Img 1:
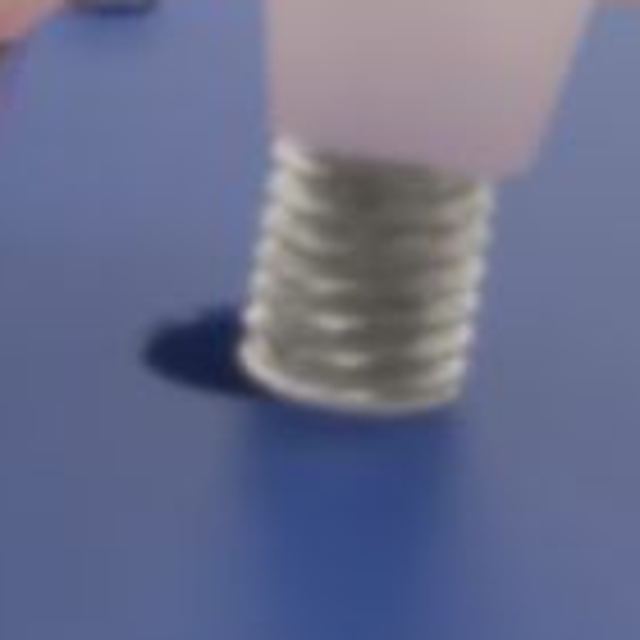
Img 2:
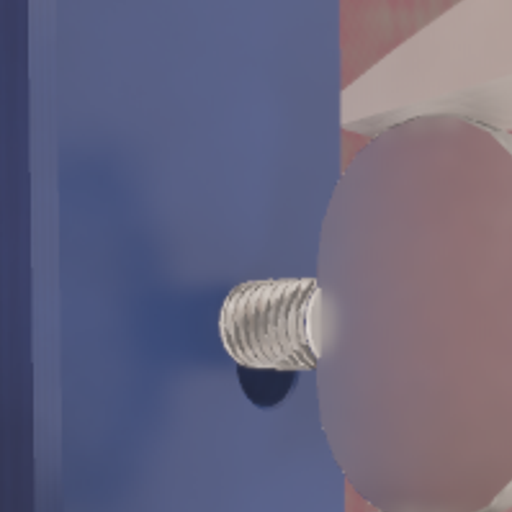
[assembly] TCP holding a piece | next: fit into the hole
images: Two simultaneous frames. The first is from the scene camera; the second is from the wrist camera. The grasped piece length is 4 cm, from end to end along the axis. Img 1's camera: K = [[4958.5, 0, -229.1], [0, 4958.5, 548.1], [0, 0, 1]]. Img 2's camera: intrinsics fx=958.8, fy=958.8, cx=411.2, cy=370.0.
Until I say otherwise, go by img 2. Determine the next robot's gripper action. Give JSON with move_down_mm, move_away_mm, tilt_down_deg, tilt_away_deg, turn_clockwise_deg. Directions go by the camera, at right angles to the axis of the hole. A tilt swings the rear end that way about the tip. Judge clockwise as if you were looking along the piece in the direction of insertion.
{"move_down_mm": 4.3, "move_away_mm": 4.0, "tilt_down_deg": -1, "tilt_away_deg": 6, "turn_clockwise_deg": 0}
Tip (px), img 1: (349, 376)
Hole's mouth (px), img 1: (261, 349)
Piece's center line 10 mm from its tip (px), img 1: (385, 165)
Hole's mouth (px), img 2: (269, 361)
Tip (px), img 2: (250, 324)
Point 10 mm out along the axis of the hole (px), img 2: (337, 361)
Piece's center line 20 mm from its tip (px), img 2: (384, 322)
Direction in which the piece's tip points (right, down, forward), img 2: [-0.78, -0.02, 0.62]
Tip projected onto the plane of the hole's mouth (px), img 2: (245, 324)
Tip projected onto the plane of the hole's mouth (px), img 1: (348, 390)
